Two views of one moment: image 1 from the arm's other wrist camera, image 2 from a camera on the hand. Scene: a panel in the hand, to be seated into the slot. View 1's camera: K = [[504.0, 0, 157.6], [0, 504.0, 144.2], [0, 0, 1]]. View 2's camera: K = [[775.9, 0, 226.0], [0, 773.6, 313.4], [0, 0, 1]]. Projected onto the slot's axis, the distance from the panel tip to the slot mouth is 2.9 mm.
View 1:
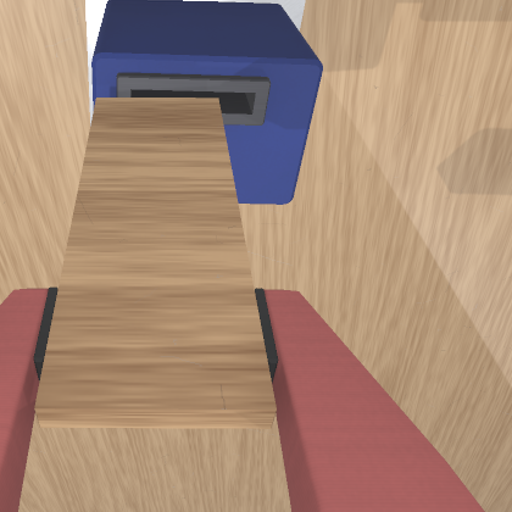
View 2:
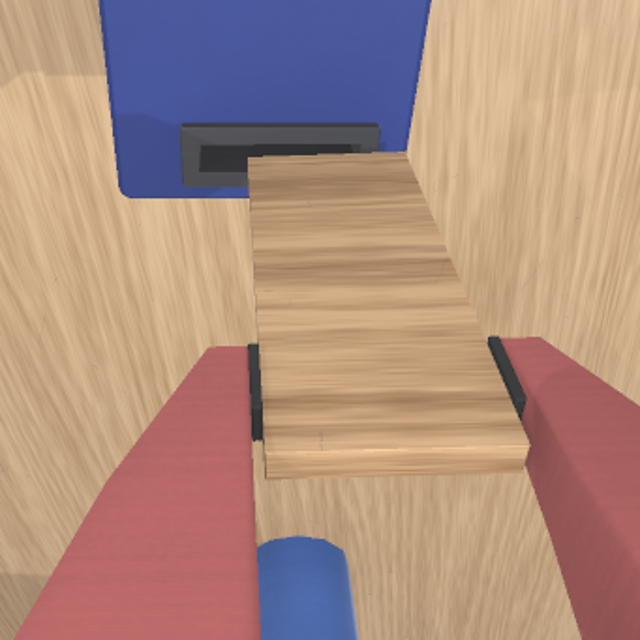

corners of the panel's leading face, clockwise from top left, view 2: [247, 156], [405, 151], [402, 173], [248, 179]
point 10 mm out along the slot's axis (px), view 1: [194, 118]
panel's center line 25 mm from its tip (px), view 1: [157, 157]
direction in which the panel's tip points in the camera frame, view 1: [0.00, -0.59, 0.81]
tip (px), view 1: [157, 105]
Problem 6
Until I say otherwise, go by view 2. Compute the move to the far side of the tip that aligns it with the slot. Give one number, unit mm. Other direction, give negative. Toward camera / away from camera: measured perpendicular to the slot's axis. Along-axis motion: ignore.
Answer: -2
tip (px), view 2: [325, 165]
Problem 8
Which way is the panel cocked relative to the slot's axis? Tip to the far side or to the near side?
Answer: far side
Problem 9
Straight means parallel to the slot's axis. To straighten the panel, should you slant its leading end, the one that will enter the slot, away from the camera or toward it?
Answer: toward
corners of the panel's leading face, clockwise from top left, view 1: [96, 96], [218, 97], [217, 113], [97, 113]
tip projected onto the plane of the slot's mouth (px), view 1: [157, 100]
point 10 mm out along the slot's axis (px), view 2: [281, 181]
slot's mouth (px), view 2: [279, 158]
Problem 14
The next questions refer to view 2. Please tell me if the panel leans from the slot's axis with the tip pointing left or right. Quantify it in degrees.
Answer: 1° left
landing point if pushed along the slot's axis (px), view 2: [324, 158]
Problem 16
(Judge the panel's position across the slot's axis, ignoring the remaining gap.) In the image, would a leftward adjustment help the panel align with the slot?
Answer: Yes
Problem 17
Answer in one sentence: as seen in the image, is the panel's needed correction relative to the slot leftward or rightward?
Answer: Its needed correction is leftward.
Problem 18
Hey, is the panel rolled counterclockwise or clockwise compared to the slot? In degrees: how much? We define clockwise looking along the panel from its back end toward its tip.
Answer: 2° counterclockwise
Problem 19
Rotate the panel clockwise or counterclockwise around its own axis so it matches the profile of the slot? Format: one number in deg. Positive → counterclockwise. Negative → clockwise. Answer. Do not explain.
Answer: -2
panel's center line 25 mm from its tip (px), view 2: [338, 221]
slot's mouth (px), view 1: [192, 102]
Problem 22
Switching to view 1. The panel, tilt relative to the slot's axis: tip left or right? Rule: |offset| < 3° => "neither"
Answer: neither
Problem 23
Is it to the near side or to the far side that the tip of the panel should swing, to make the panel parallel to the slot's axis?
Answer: far side
